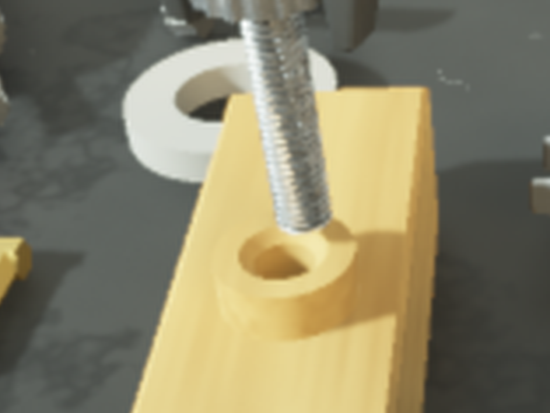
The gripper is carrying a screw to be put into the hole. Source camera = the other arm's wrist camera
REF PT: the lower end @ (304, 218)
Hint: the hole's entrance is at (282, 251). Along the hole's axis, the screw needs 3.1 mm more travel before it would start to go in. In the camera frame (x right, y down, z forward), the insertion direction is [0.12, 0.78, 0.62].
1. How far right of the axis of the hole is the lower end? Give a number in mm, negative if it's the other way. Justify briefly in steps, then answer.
Lower end at (304, 218), hole at (282, 251)
Gap along the axis ≈ 3.1 mm
Pushed straight in, it lands at (307, 236)
Its miss has a component of 26.4 px right
Scale that way ≈ 7.23 px/mm
Offset = 26.4 / 7.23 = 3.7 mm
So: 3.7

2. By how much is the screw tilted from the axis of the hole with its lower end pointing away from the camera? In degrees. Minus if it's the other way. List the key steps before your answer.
If it were straight, the screw would be seen about 54° from end-on
It's seen about 52° from end-on
Its top leans 54 - 52 = 2° toward the camera, so its lower end points away from the camera
So: 2

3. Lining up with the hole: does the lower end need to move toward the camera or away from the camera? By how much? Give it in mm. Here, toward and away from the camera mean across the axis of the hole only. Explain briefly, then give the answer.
Lower end at (304, 218), hole at (282, 251)
Gap along the axis ≈ 3.1 mm
Pushed straight in, it lands at (307, 236)
Its miss has a component of 11.8 px away from the camera
Scale that way ≈ 4.31 px/mm
Offset = 11.8 / 4.31 = 2.7 mm
So: toward, 2.7 mm

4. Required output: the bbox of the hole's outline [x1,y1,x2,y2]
[251, 232, 314, 271]

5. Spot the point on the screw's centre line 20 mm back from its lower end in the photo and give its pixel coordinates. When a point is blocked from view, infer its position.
(285, 97)

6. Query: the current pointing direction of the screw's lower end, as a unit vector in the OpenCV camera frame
[0.13, 0.75, 0.65]

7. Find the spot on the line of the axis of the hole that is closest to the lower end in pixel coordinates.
(280, 233)

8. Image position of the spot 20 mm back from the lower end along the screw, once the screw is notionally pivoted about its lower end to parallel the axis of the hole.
(286, 93)
